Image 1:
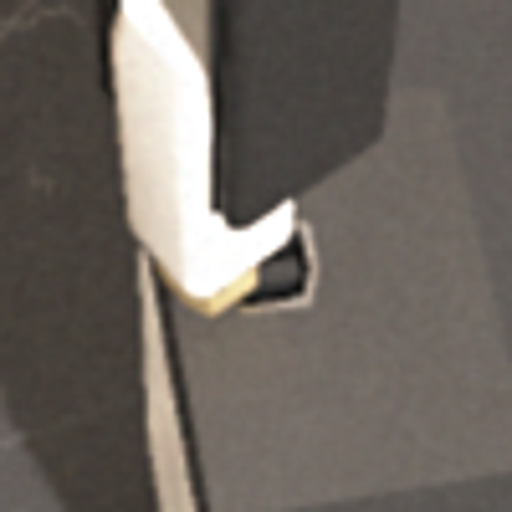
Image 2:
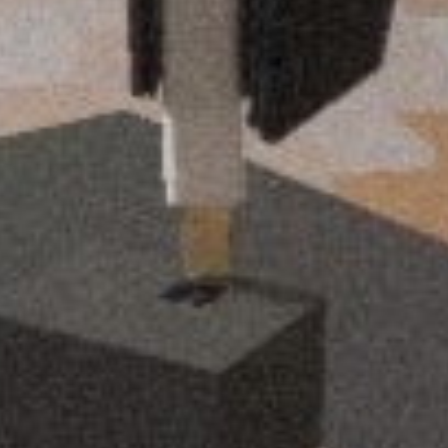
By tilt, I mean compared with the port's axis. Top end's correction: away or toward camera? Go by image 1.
away

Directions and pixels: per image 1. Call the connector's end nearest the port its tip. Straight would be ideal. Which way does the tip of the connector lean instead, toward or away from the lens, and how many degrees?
Away from the lens, 3°

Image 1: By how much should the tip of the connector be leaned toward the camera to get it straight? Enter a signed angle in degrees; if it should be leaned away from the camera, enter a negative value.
3°

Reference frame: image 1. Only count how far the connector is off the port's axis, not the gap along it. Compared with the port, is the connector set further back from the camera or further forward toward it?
Further forward

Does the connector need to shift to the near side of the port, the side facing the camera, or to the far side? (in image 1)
far

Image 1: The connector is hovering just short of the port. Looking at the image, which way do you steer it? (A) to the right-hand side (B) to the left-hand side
A

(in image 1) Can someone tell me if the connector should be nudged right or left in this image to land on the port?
It should be nudged right.

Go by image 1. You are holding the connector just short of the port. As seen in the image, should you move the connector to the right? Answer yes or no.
Yes

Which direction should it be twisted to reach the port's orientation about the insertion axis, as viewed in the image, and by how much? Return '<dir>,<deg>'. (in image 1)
clockwise,28

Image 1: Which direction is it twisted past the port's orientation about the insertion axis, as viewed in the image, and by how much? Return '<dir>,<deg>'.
counterclockwise,28
